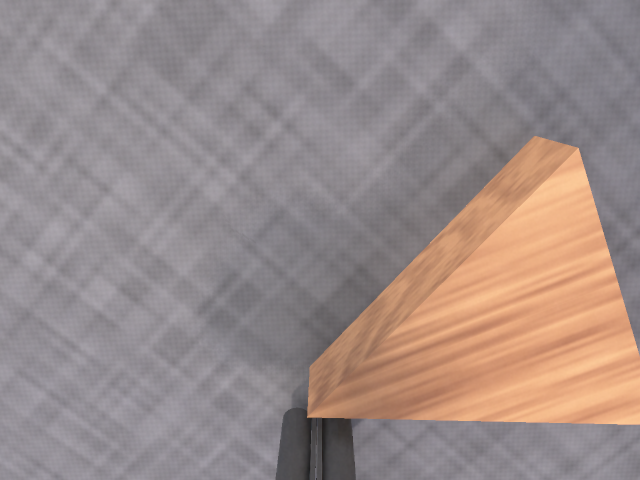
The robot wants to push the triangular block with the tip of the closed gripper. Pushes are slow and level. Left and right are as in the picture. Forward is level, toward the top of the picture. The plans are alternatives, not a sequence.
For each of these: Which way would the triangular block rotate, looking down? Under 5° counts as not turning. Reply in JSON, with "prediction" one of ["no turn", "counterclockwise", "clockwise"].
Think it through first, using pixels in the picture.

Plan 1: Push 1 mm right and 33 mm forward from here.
Center of mass: (495, 318)
Path: (316, 430) to (319, 329)
Looking along the push, its line passes 45 mm left of the center of mass.
Pushing on the left turns it clockwise.
Answer: {"prediction": "clockwise"}

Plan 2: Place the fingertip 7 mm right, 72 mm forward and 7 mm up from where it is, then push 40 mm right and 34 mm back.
Center of mass: (495, 318)
Path: (347, 193) to (504, 327)
The line of the push goes through the center of mass.
That leaves almost no lever to turn it.
Answer: {"prediction": "no turn"}
